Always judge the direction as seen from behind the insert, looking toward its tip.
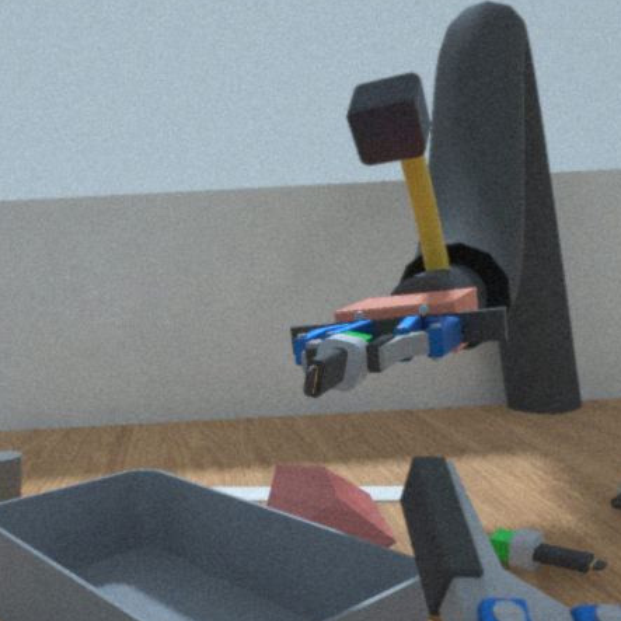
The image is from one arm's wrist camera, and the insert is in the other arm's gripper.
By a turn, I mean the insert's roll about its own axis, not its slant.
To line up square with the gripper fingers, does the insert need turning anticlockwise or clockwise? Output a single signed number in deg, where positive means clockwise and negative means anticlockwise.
+16.4
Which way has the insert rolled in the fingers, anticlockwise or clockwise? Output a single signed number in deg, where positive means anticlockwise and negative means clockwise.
+16.4
